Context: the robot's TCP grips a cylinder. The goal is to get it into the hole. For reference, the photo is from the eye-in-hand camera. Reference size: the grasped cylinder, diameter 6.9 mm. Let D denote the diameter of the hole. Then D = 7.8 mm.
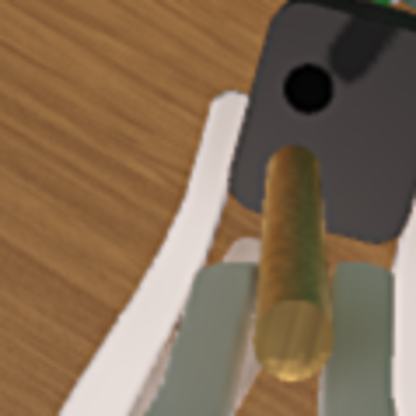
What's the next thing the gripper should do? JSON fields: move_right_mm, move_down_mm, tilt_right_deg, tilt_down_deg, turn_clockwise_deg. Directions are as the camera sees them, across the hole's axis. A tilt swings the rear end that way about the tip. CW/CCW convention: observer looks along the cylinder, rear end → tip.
{"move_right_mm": -0.1, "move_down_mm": -6.7, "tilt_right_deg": -6, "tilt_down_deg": 0, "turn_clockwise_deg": 0}

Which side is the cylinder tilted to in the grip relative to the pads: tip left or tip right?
Left

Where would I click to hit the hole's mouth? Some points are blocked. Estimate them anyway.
(308, 88)

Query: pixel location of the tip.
(293, 171)

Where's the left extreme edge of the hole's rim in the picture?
(283, 88)

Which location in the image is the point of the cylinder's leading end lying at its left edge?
(267, 171)

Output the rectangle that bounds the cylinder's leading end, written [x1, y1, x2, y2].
[267, 145, 319, 197]

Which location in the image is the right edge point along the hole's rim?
(334, 88)

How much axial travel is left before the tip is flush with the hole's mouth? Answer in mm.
Can't tell exactly from nearly end-on: about 10 to 29 mm. A side view would help.

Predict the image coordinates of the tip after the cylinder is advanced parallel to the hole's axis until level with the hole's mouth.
(309, 132)

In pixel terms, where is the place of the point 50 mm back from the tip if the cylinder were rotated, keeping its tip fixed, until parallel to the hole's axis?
(235, 313)
